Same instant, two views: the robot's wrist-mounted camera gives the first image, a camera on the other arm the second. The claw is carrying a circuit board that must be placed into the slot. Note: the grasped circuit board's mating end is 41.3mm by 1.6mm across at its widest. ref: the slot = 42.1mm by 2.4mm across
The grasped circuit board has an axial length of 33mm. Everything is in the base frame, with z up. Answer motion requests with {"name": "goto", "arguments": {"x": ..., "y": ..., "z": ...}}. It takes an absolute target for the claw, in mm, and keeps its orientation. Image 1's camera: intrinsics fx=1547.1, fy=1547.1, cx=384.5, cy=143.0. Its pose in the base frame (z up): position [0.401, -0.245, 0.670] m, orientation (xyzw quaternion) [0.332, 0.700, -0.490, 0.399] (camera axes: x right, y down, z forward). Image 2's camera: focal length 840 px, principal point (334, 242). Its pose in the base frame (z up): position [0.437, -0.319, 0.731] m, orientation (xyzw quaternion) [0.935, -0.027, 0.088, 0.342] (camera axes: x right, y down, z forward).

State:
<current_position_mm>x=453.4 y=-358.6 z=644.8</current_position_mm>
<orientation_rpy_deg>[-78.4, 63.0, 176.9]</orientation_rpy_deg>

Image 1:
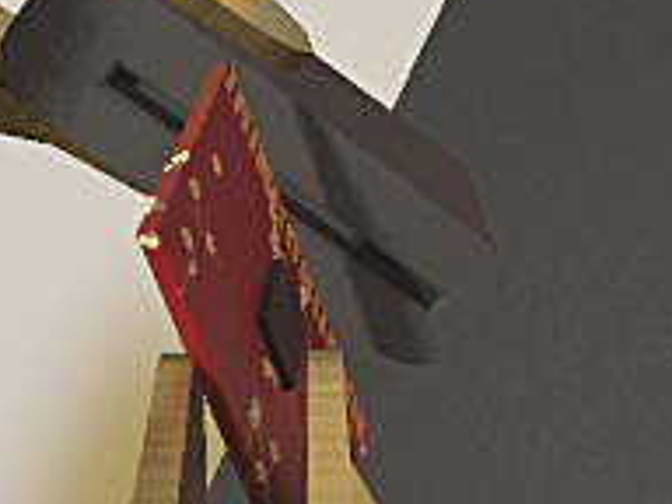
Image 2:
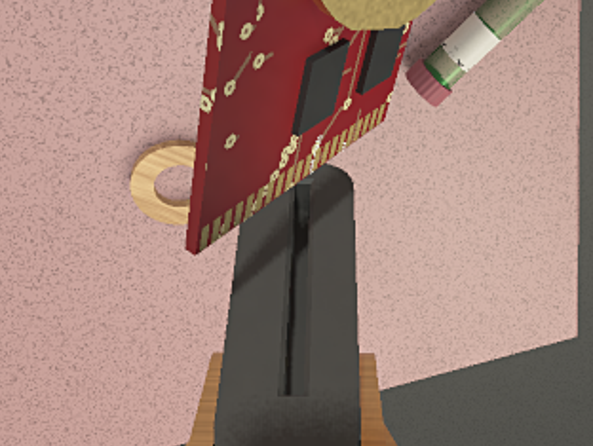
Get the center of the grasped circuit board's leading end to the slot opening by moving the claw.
{"name": "goto", "arguments": {"x": 453.1, "y": -373.5, "z": 646.6}}
